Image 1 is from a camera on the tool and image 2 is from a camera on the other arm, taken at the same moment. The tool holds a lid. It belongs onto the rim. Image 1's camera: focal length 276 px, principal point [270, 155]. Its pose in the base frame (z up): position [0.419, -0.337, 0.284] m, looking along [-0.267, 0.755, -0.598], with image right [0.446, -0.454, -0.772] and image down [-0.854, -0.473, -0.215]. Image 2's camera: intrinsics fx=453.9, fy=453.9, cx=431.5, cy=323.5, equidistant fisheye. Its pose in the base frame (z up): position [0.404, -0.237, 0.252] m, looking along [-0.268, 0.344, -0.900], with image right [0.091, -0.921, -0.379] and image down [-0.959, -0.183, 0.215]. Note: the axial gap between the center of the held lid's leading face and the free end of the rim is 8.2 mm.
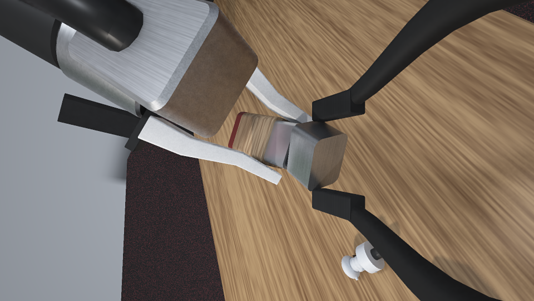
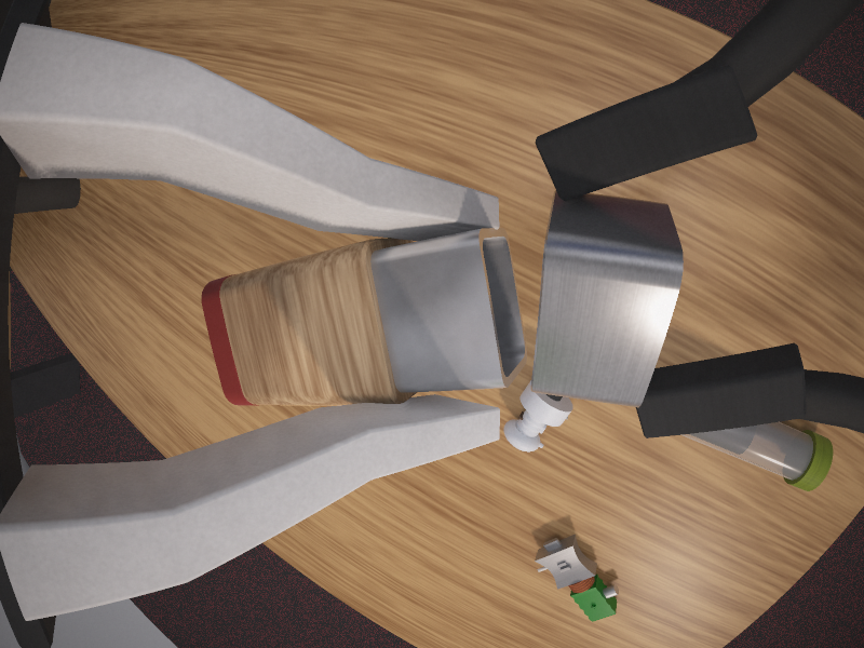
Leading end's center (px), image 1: [304, 146]
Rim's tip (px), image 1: [300, 149]
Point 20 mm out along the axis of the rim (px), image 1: [324, 155]
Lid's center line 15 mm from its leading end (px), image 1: [322, 159]
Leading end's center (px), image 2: [544, 292]
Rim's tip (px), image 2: [506, 302]
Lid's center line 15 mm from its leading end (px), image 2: [633, 304]
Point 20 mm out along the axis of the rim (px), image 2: [616, 289]
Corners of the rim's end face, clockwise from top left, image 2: [476, 228], [506, 227], [528, 360], [504, 392]
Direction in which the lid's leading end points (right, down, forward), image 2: [-0.95, -0.13, 0.28]
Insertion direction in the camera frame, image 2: [-0.89, 0.10, 0.43]
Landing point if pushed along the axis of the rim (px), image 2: [497, 298]
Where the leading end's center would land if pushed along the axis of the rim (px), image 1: [295, 144]

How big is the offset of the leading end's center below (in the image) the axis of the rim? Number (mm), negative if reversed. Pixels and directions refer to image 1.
-1.9

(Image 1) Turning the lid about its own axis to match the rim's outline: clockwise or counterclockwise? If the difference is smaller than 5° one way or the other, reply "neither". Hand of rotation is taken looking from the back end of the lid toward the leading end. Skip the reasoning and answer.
Clockwise

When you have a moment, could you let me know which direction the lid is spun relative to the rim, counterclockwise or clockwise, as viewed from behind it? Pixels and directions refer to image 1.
Counterclockwise

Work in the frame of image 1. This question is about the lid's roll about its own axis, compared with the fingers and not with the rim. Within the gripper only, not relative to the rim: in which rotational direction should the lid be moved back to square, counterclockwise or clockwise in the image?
Clockwise

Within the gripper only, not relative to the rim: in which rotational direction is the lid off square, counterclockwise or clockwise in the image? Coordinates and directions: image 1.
Counterclockwise

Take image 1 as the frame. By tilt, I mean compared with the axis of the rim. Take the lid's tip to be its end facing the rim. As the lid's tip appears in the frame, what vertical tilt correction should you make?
Tip tilted down

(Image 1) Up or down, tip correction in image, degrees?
Down 16°

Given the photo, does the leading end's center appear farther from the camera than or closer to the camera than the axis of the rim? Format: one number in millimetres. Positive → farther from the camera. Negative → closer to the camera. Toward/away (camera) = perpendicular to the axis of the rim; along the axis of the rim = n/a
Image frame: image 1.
-4.8

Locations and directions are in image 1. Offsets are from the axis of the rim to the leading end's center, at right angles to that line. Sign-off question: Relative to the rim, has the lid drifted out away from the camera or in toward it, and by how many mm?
In toward the camera, 4.8 mm

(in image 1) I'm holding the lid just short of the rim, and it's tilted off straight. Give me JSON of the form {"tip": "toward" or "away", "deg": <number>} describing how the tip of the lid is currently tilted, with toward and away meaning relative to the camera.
{"tip": "toward", "deg": 6}

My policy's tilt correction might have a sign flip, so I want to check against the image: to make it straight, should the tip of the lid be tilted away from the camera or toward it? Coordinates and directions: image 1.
The tip should be tilted away from the camera.
